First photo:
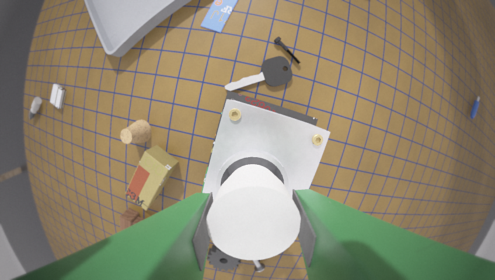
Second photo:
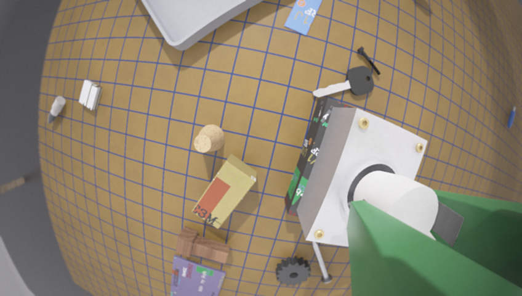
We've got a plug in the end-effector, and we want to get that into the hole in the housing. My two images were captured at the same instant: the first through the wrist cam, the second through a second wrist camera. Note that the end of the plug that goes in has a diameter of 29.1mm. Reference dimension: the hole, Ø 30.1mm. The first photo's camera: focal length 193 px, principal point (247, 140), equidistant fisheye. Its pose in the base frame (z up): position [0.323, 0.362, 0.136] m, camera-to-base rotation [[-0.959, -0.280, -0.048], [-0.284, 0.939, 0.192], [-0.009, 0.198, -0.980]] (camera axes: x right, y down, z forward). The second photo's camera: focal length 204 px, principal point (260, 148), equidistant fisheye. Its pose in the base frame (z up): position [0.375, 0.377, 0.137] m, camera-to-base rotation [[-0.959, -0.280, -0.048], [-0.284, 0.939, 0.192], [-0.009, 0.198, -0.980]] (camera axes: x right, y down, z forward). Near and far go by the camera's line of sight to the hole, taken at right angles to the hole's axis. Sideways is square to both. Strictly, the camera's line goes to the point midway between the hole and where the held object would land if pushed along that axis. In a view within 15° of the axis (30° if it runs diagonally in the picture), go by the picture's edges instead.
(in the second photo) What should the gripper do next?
It's lined up and straight, so push it straight in.
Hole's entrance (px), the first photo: (252, 187)
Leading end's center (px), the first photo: (252, 187)
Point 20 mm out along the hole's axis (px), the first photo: (253, 210)
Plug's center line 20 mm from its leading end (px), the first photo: (253, 210)
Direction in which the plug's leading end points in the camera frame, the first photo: [0.01, -0.20, 0.98]
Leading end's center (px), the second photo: (374, 193)
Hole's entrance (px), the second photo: (373, 192)
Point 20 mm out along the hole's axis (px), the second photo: (395, 211)
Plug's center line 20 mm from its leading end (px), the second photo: (395, 211)
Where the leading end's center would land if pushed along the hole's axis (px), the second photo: (373, 193)
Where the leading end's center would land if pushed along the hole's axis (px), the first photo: (252, 187)
